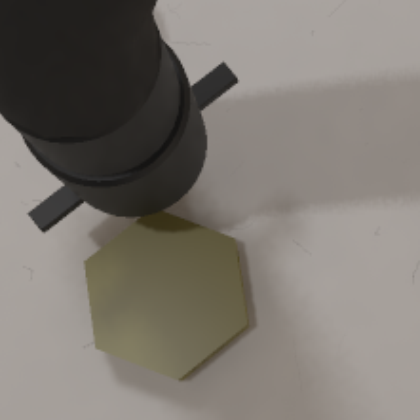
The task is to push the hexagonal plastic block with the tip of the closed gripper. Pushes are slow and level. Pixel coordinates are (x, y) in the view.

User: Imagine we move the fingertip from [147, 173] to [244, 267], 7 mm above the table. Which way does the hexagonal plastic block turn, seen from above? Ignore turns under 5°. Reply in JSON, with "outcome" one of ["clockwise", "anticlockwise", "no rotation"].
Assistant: {"outcome": "clockwise"}
